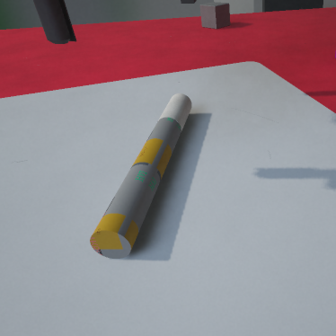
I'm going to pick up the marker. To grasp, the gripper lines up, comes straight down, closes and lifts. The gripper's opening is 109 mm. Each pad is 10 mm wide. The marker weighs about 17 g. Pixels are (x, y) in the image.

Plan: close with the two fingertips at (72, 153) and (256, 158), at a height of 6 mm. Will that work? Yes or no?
Yes
